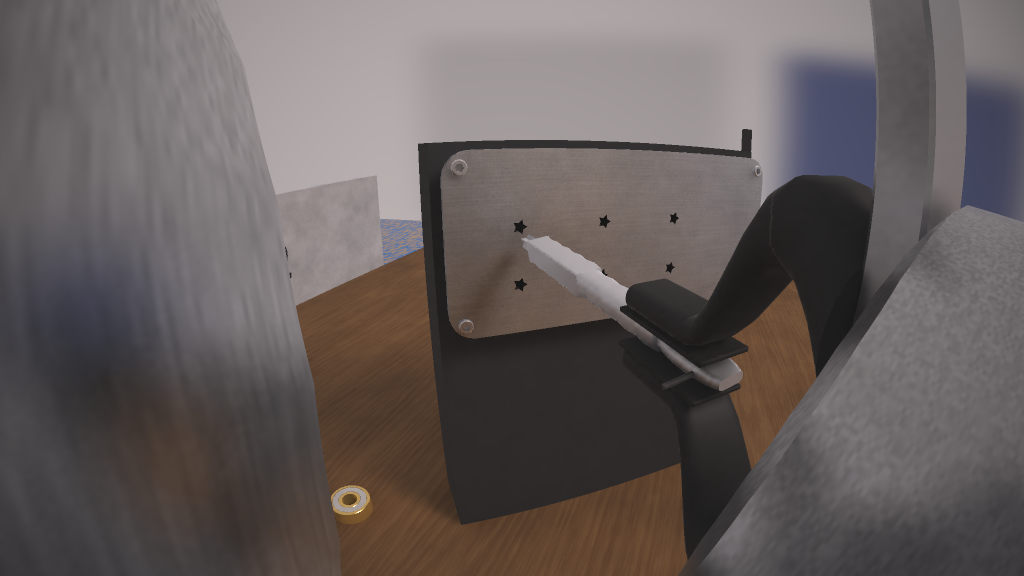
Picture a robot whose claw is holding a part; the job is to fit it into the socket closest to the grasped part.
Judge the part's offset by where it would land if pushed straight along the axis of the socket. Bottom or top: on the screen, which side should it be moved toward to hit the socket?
top

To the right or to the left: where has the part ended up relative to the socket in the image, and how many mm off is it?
To the right, 0.9 mm

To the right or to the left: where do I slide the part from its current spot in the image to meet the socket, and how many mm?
To the left, 0.9 mm

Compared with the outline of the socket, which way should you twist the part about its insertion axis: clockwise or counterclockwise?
Twist it clockwise.

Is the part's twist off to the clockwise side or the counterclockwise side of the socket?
counterclockwise

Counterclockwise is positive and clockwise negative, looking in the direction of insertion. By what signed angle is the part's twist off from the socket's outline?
+10°
